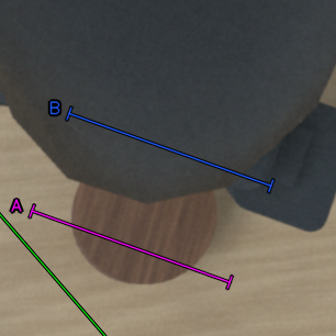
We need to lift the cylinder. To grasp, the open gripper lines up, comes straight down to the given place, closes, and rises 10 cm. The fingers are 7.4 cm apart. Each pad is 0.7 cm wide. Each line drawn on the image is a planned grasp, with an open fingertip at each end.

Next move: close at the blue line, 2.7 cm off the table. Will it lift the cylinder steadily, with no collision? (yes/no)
no
